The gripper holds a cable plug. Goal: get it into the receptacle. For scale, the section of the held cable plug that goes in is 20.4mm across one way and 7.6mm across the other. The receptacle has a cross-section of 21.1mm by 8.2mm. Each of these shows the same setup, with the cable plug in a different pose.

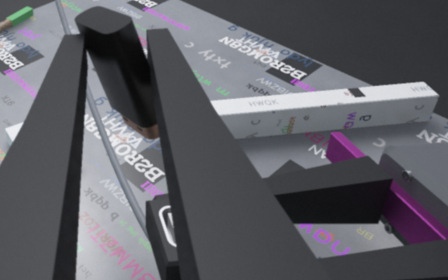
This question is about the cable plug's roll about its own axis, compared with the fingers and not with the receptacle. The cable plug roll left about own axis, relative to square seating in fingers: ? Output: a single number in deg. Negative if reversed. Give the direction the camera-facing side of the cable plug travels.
-32

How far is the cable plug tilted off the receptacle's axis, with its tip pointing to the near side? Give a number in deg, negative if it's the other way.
-6

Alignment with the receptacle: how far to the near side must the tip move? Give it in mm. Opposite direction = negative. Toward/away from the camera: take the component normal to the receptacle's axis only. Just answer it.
-6.4

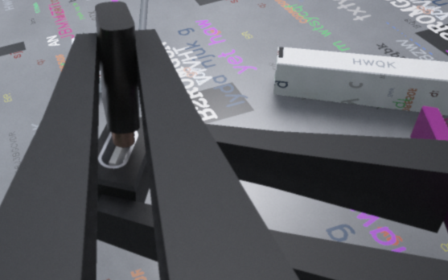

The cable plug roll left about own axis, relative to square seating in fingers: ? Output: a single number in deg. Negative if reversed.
-6

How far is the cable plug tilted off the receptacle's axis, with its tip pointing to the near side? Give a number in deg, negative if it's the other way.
4

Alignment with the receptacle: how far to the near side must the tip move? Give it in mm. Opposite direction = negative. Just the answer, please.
4.3

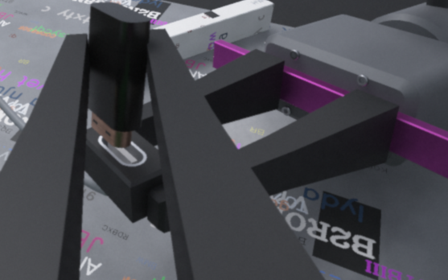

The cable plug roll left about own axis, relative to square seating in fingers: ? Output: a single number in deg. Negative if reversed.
-30

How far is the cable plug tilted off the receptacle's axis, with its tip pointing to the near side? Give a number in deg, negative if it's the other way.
6

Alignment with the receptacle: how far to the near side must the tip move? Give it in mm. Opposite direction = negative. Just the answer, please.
-2.2

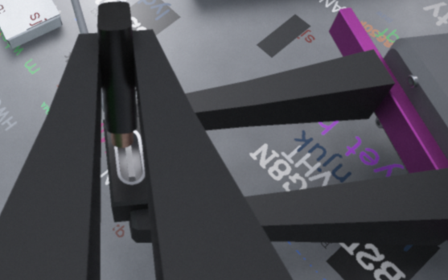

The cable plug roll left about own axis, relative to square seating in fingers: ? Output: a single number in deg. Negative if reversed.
0

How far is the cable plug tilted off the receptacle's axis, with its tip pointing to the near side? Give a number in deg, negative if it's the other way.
26

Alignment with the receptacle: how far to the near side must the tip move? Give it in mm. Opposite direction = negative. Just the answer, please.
2.6
